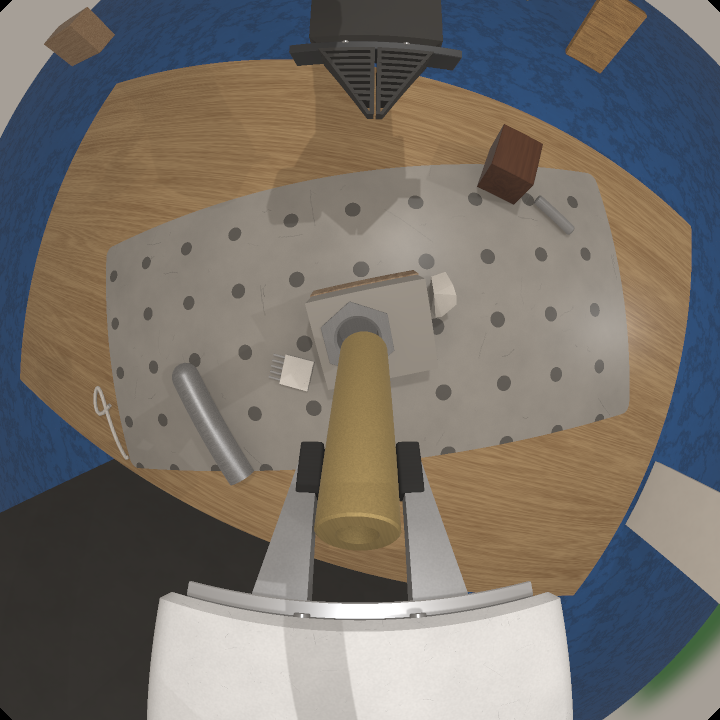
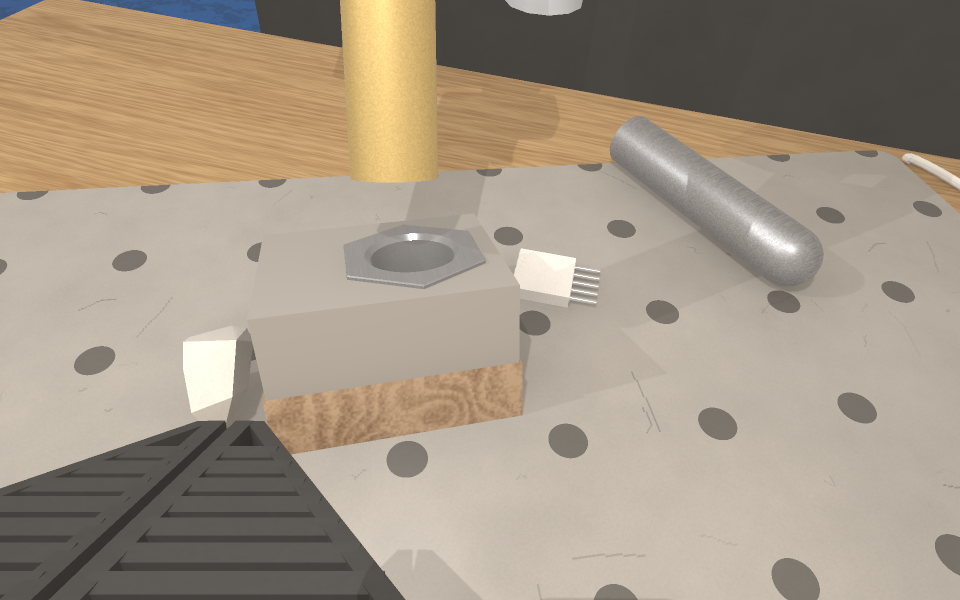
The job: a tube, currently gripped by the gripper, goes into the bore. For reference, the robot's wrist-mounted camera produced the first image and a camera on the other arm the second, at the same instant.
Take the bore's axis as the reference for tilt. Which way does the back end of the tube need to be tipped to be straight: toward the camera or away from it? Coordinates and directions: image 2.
The back end needs to be tipped toward the camera.

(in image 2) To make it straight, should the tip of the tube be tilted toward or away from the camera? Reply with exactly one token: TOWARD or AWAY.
AWAY

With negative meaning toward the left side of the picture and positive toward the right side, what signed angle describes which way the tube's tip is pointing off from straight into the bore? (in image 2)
-2.9°

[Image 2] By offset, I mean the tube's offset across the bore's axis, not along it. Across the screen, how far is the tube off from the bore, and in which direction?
4.0 mm to the left
